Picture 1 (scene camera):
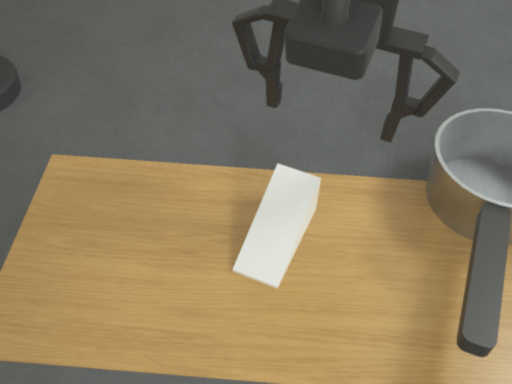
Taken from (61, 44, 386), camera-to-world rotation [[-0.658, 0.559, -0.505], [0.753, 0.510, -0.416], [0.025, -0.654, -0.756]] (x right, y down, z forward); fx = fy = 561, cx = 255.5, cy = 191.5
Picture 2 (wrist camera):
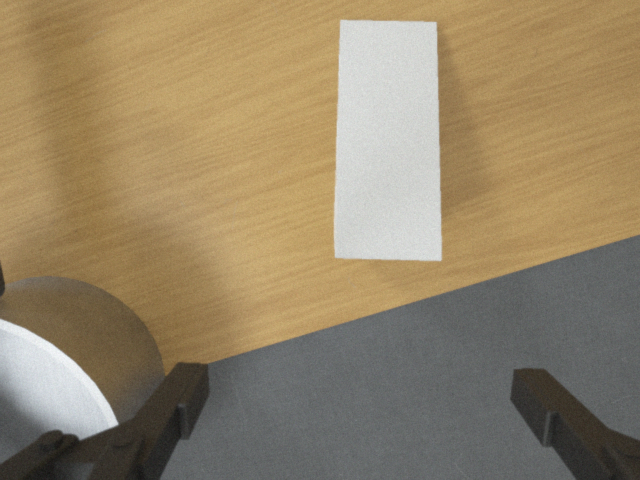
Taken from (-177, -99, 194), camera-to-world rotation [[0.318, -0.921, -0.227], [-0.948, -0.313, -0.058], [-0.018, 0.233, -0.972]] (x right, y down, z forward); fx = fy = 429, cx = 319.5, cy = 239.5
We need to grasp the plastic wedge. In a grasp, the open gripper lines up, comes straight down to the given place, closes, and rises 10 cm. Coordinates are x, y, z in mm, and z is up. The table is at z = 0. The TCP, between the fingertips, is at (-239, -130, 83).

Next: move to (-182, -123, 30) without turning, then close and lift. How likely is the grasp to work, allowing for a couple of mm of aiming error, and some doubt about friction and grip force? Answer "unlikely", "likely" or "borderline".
borderline
